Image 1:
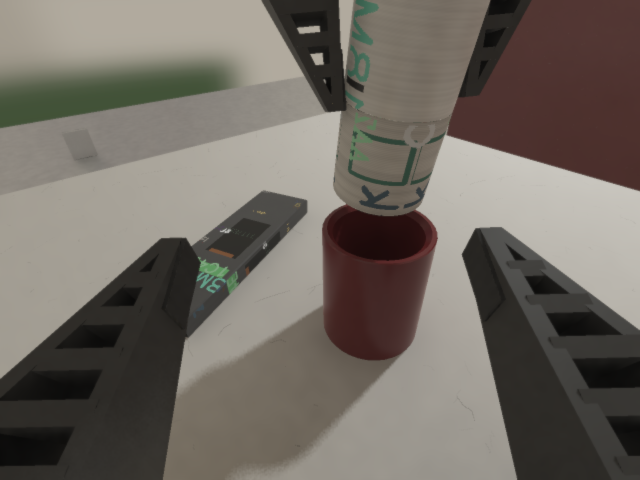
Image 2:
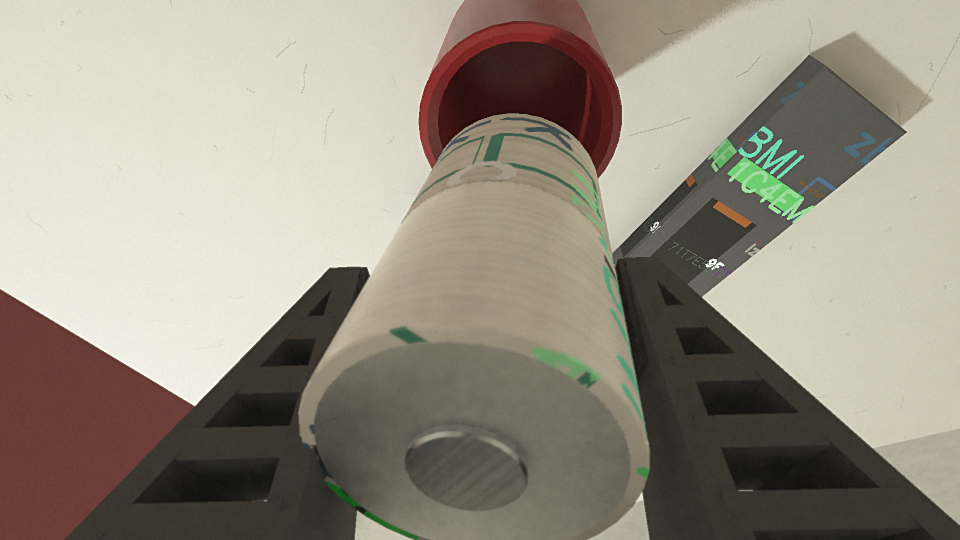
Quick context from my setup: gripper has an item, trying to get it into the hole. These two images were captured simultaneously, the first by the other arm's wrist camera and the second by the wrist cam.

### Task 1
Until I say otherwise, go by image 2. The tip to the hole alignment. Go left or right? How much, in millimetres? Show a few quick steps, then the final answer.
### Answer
Tip at (513, 197), hole at (518, 131)
Gap along the axis ≈ 11.4 mm
Pushed straight in, it lands at (514, 169)
Its miss has a component of 4.8 px left
Scale that way ≈ 4.76 px/mm
Offset = 4.8 / 4.76 = 1.0 mm
Answer: Right, 1.0 mm

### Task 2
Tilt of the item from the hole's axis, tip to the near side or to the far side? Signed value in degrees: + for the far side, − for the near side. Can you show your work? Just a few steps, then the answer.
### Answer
Tip at (513, 197)
50 mm back along its center line: (481, 379)
If it were straight, that would be at (512, 416)
The difference has a component of 32.5 px to the near side
At about 5.2 px/mm, that's 32.5 / 5.2 = 6.2 mm
Its tail end leans asin(6.2 / 50) = 7° that way, so its tip points to the far side
Answer: 7

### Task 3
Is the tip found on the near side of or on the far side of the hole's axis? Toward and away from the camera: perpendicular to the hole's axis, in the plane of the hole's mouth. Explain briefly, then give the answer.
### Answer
Image 2: tip at (513, 197), hole at (518, 131)
Image 1: tip at (377, 188), hole at (378, 227)
Let g be the gap along the axis, d the offset away from image 2's camera, and s the offset to the right in image 2
s ≈ -1.0 mm
In image 2 it looks 12.4 mm out along the axis: 0.41 g + 0.91 d + 0.01 s = 12.4
In image 1 it looks 14.2 mm out along the axis: 0.83 g + 0.52 d - 0.18 s = 14.2
Solving: g = 11.6 mm, d = 8.4 mm
Answer: Far side
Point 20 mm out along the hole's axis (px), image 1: (384, 177)
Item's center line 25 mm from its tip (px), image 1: (392, 122)
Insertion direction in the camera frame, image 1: [0.01, 0.81, 0.58]
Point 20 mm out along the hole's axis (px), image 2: (519, 180)
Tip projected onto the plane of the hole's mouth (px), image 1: (375, 215)
